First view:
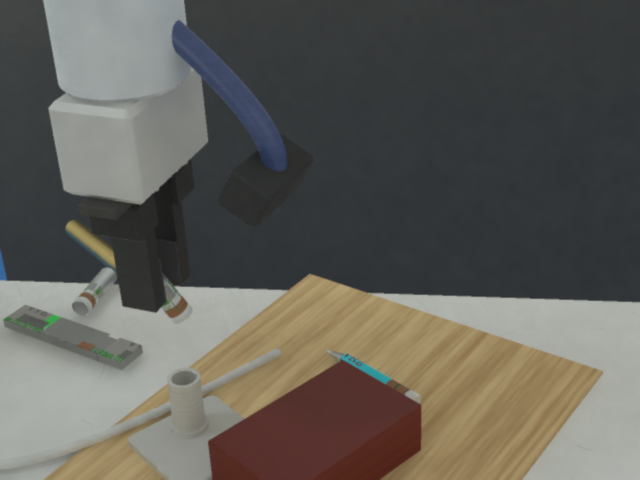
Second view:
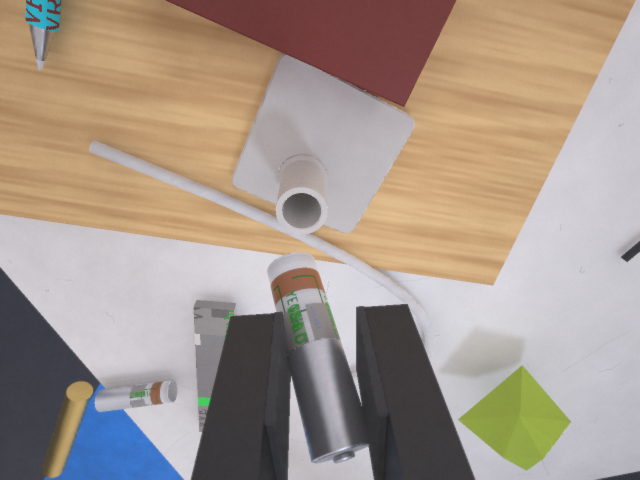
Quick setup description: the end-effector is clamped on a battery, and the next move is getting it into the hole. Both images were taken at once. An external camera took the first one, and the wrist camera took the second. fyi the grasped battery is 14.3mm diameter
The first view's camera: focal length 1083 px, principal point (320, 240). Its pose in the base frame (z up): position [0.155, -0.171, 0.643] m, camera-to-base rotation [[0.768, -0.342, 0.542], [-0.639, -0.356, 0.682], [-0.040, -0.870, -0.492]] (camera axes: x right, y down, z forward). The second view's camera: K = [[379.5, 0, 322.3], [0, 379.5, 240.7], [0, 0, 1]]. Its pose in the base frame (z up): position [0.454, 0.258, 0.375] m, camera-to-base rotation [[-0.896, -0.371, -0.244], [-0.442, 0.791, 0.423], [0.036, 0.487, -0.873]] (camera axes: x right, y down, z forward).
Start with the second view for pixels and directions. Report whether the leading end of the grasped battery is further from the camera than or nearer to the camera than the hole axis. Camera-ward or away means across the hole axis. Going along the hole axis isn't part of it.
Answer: Nearer

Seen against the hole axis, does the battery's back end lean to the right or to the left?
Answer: Right

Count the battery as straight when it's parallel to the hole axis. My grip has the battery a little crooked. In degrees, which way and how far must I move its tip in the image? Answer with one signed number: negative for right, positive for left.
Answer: -16.0°

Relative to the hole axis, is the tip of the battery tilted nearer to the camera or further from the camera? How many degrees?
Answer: 24.9° nearer

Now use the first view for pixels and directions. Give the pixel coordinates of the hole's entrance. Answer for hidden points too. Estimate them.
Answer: (183, 377)

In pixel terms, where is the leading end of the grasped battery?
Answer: (183, 315)

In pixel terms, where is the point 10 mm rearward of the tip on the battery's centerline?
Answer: (173, 304)

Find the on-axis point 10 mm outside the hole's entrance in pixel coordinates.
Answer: (181, 364)

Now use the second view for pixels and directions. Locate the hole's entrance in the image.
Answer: (301, 211)

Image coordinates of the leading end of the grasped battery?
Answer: (290, 265)

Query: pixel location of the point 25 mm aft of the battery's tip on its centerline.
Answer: (313, 346)

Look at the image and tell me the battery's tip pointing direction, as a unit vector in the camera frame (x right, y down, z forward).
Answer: [-0.28, -0.79, 0.55]

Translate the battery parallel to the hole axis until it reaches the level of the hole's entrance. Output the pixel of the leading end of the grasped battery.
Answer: (295, 203)

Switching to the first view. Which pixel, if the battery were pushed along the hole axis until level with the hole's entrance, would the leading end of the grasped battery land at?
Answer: (190, 376)
